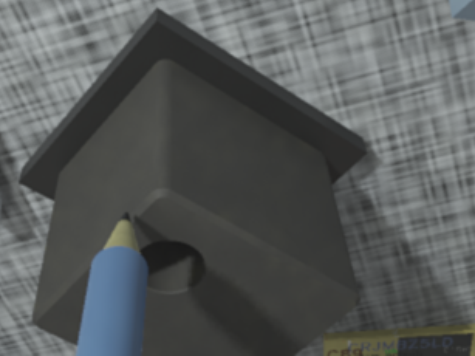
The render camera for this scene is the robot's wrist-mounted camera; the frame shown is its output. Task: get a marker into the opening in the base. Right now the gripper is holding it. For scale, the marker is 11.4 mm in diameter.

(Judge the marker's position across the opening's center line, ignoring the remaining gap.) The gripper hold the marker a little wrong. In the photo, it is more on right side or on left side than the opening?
Left side
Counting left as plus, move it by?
-10.3 mm
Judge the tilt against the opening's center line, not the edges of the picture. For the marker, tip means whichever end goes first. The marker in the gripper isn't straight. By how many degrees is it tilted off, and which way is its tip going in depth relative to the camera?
9°, tip away from the camera
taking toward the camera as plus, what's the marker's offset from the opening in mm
+18.2 mm
